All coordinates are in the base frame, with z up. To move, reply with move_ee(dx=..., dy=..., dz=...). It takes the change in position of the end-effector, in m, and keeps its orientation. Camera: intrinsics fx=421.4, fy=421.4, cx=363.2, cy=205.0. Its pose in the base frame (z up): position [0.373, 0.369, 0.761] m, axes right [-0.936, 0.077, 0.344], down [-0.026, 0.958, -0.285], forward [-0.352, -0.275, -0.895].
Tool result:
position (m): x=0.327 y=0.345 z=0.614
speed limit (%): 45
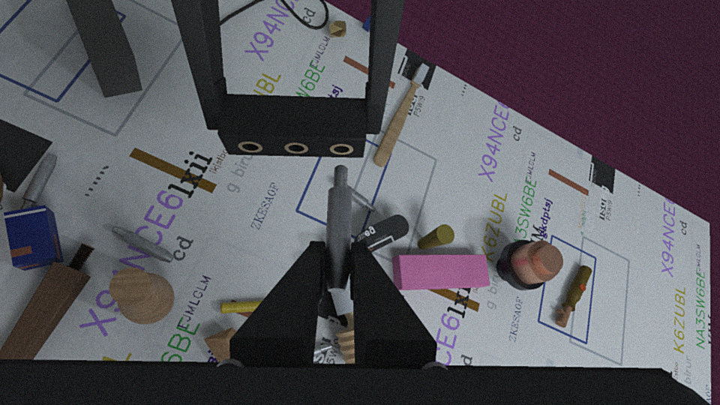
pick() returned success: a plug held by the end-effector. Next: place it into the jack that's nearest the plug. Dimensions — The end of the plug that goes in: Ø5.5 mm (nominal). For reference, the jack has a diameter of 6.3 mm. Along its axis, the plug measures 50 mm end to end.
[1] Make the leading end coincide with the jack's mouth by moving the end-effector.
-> move_ee(dx=0.000, dy=-0.006, dz=0.003)
